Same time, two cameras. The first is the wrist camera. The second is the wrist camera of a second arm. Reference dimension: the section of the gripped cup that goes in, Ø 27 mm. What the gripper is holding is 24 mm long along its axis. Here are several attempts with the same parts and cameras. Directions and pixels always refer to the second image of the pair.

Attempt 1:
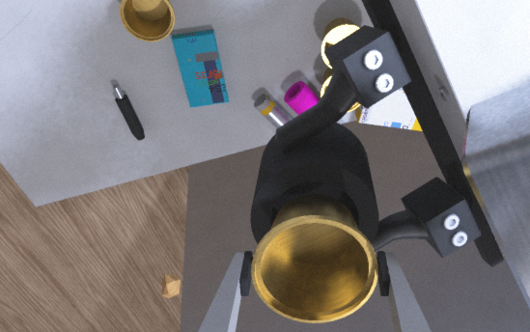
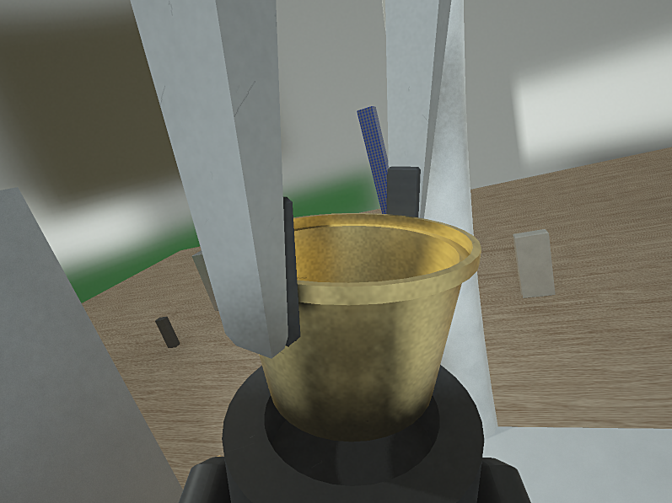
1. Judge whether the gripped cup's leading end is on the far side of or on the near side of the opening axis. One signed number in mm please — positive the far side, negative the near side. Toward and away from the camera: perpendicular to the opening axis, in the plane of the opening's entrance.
0.0
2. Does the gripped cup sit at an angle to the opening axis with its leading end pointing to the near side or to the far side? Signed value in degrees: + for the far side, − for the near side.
0
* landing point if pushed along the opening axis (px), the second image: [351, 404]
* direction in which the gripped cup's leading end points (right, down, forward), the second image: [0.02, 0.96, 0.29]
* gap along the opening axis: 5.9 mm

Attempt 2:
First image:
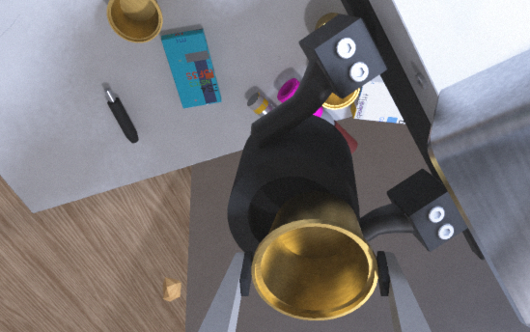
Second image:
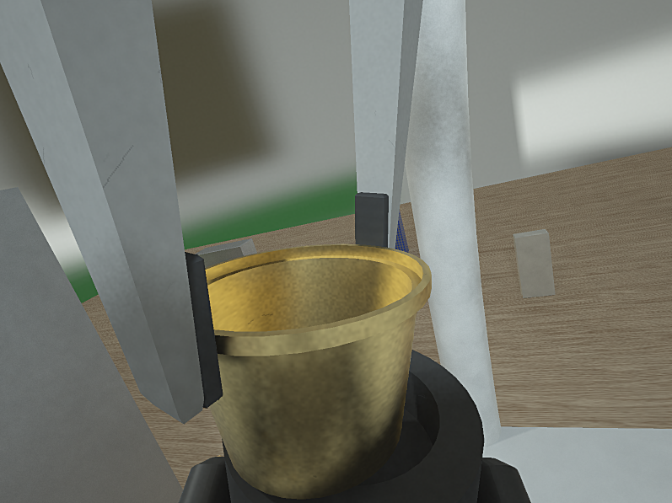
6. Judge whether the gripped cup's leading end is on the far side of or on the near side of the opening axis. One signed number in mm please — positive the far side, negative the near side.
-4.8
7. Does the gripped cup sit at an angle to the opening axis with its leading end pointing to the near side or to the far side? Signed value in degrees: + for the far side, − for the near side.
-4
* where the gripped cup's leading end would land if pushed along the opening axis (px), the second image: [316, 428]
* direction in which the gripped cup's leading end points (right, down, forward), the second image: [0.09, 0.97, 0.23]
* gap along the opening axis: 1.7 mm

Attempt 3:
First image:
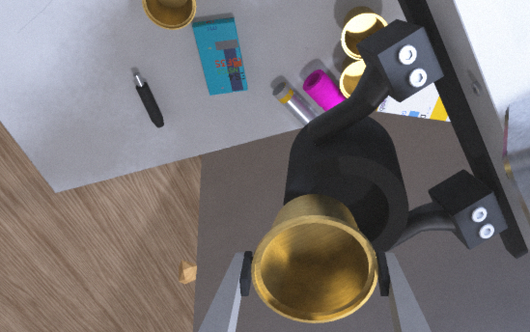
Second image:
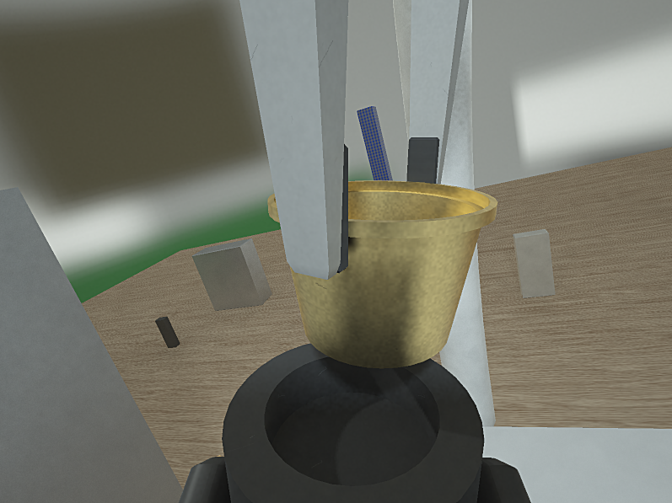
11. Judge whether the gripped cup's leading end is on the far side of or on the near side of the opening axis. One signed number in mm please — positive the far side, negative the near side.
9.4
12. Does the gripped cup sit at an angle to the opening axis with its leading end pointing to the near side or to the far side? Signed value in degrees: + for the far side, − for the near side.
1
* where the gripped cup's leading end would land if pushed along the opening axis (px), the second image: [374, 371]
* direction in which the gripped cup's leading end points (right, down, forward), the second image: [0.01, 0.95, 0.31]
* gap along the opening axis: 10.9 mm

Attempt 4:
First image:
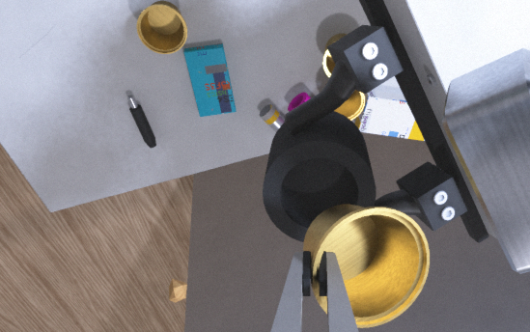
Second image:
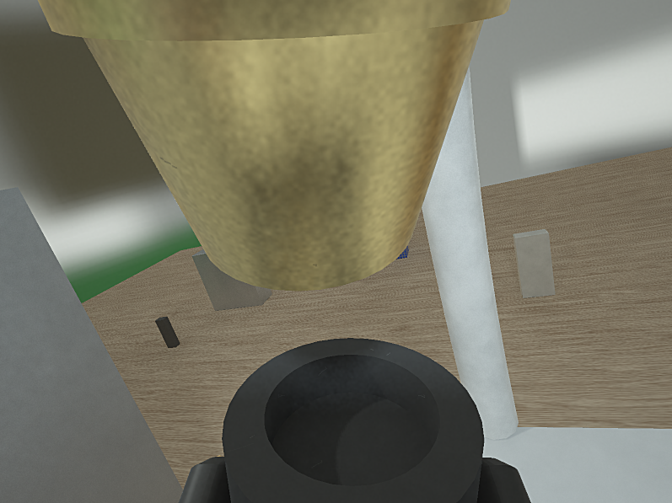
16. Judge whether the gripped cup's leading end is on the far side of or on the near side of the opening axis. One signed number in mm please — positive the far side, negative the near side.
-5.3
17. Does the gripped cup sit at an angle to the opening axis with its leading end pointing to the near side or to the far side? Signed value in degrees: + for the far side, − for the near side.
21
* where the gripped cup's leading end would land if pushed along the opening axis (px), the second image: [319, 430]
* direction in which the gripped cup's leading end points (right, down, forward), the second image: [0.03, 0.79, 0.62]
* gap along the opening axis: 34.7 mm

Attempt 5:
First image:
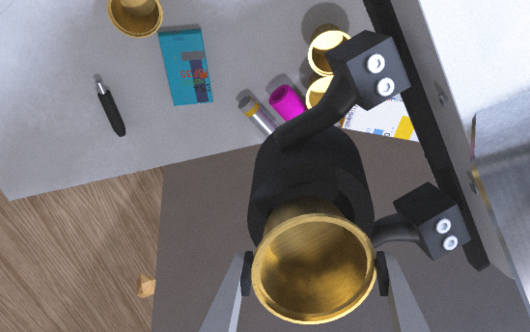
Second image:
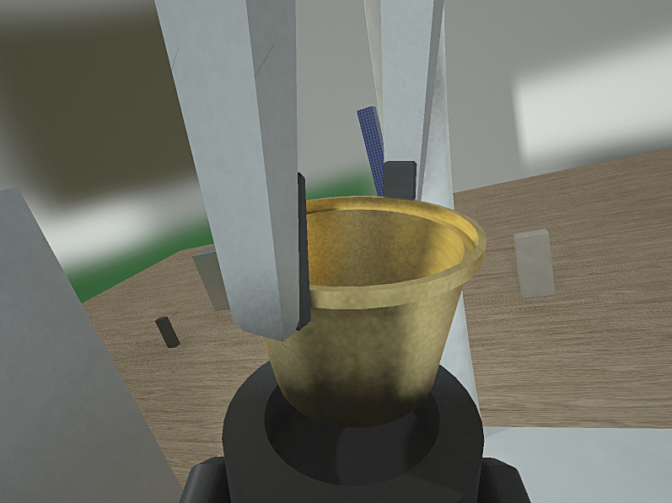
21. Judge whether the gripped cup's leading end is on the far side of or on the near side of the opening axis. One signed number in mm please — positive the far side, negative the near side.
1.9
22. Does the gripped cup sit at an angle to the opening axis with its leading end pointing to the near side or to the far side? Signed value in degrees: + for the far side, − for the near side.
6
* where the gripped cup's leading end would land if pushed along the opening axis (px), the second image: [355, 397]
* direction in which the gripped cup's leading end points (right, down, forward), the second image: [0.04, 0.92, 0.39]
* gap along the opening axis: 7.7 mm

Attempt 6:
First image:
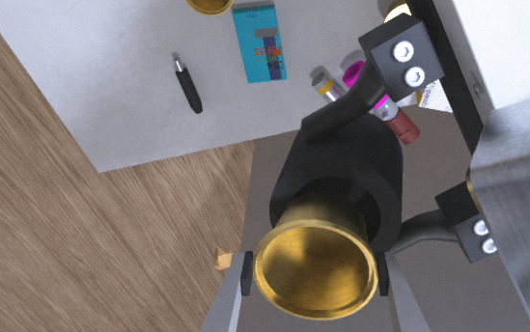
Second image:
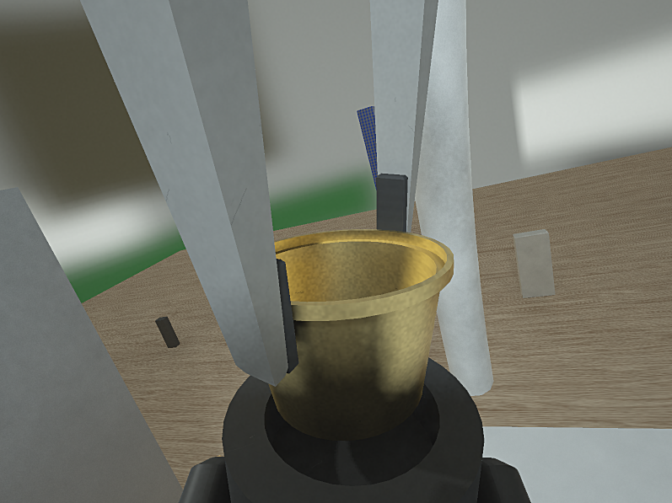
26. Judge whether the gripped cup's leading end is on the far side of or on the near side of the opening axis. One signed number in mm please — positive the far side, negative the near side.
4.2
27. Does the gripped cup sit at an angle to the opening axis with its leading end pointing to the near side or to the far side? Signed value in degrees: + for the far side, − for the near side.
-1
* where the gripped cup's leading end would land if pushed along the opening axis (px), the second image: [347, 388]
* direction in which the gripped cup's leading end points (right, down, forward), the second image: [0.08, 0.96, 0.28]
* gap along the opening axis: 1.6 mm
